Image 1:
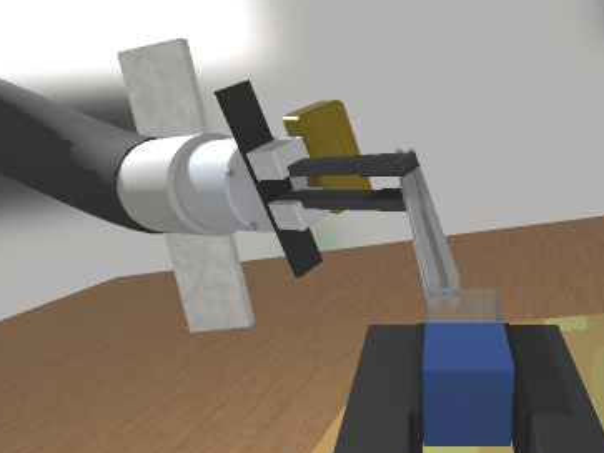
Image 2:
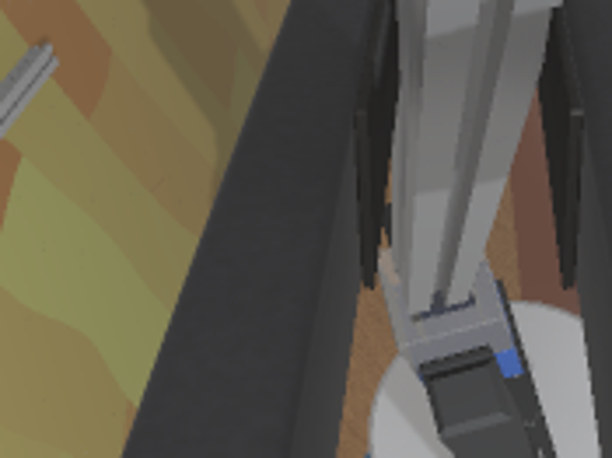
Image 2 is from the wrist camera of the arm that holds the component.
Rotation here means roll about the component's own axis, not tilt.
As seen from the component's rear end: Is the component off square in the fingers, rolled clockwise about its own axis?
No
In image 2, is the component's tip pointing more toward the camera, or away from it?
Away
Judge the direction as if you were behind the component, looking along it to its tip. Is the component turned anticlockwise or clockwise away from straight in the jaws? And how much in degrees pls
15 deg anticlockwise
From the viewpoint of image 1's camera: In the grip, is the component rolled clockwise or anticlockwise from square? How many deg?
15 deg clockwise
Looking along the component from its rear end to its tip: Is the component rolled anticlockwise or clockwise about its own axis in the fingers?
Anticlockwise
